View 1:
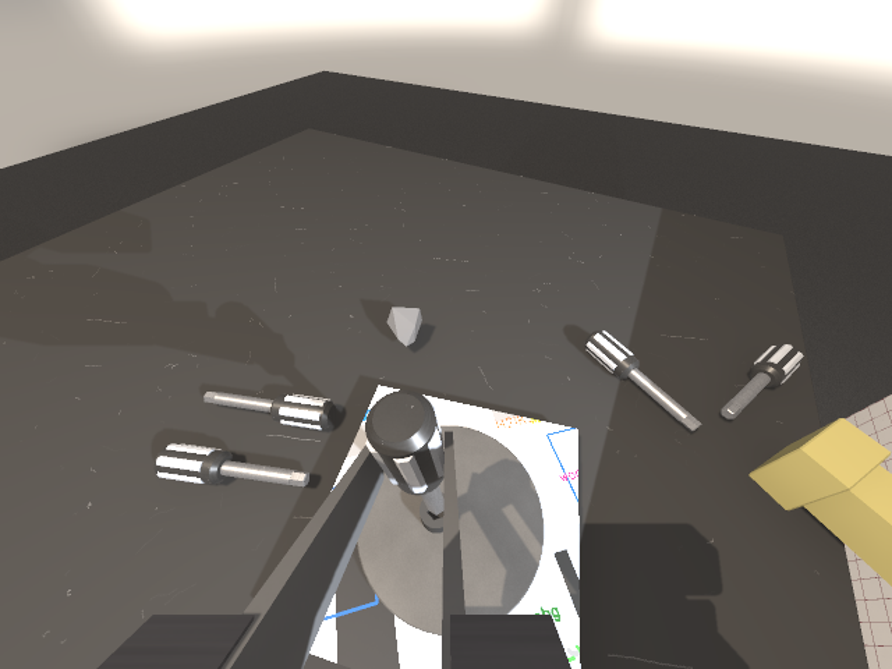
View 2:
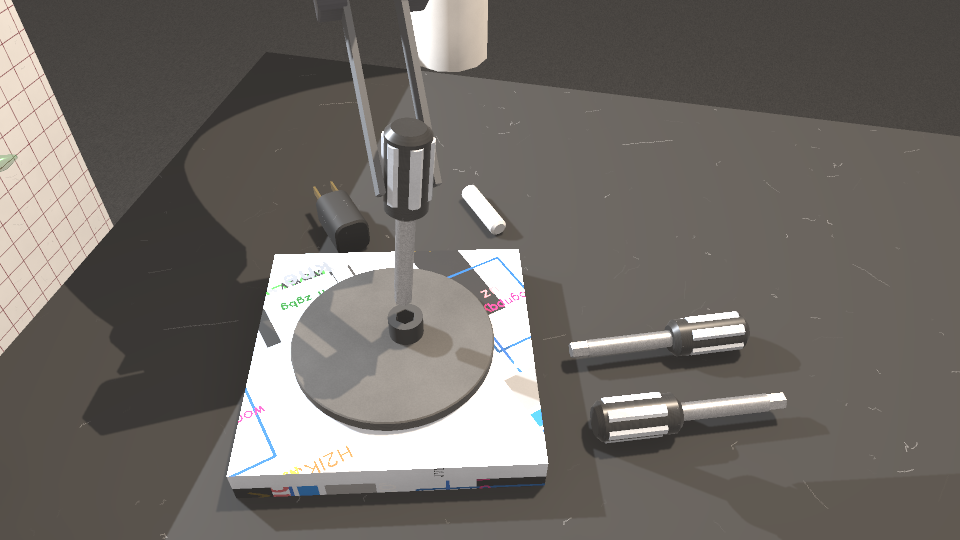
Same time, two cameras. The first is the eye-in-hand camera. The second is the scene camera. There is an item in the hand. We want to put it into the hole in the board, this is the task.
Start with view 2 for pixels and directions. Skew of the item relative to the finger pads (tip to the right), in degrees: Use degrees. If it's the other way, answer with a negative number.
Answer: -5
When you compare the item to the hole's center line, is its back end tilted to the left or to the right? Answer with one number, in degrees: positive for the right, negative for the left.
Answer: 5
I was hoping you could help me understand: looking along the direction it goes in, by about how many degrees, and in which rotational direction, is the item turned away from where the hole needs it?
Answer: 14° counterclockwise
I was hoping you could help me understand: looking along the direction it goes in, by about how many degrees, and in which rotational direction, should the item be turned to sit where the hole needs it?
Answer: 14° clockwise
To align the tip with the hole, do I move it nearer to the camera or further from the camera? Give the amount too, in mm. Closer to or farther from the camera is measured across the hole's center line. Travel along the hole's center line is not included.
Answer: 1 mm nearer
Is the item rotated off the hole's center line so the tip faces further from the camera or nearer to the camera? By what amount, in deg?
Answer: 2 deg nearer
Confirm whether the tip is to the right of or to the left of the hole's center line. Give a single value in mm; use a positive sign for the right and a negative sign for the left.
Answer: -1
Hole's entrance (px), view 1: [436, 509]
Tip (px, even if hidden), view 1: [436, 505]
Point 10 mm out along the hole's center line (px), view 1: [435, 504]
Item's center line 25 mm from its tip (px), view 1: [431, 492]
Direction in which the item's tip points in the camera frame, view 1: [0.09, 0.64, 0.76]
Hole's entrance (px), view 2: [405, 316]
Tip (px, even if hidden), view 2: [402, 300]
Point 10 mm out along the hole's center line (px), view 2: [404, 304]
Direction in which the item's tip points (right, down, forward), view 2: [-0.10, 0.74, 0.67]
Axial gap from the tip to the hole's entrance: 12 mm
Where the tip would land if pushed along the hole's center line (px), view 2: [404, 315]
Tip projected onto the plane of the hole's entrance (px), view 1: [437, 511]
